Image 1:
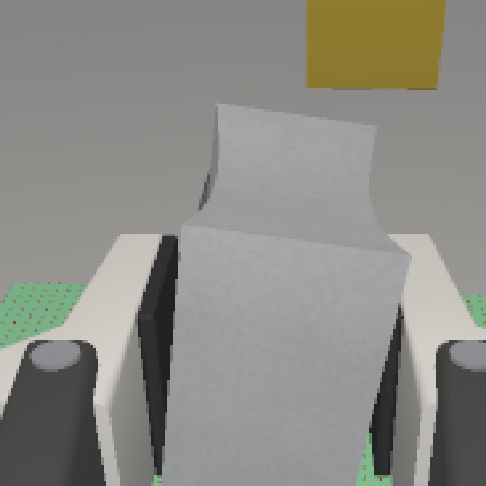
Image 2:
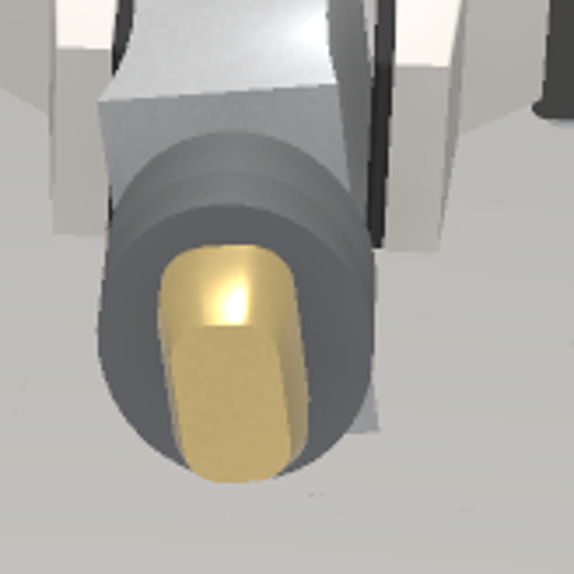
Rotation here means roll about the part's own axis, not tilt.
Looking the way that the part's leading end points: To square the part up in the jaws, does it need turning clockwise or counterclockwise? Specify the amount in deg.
Counterclockwise, 8°
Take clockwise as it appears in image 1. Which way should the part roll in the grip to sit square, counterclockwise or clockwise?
Counterclockwise
